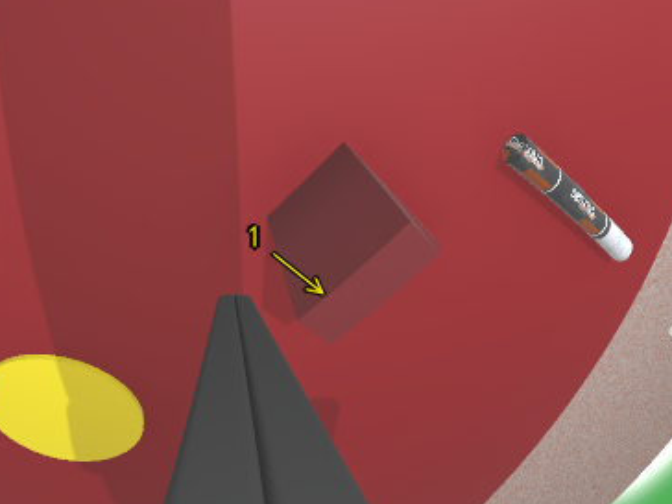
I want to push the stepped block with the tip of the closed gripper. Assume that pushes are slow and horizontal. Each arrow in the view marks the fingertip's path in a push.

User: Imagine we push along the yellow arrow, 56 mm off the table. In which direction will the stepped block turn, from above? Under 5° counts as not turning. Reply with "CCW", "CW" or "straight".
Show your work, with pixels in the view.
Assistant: The push goes from [273, 254] to [322, 292].
In the view, it goes mostly right.
The center of mass is at [352, 237]. Projected to the push's height, it's at [376, 281].
The push's line passes below the center of mass.
Pushing right, below the center of mass, turns it counterclockwise.
Answer: CCW
